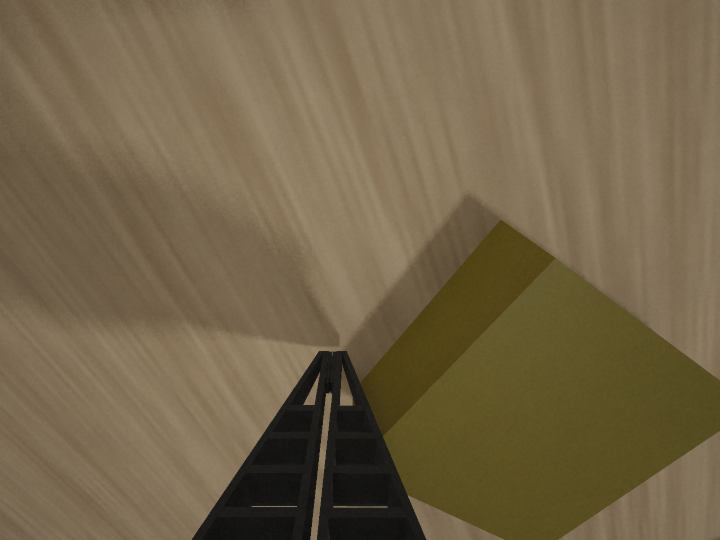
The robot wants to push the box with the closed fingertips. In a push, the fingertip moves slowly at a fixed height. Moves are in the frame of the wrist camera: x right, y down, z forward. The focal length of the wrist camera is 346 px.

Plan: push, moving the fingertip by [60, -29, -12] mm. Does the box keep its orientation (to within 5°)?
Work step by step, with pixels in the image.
The push goes from [333, 356] to [510, 279].
In the image, it goes mostly right.
The center of mass is at [519, 397]. Projected to the push's height, it's at [508, 379].
The push's line passes above the center of mass.
Pushing right, above the center of mass, turns it clockwise.
Answer: No
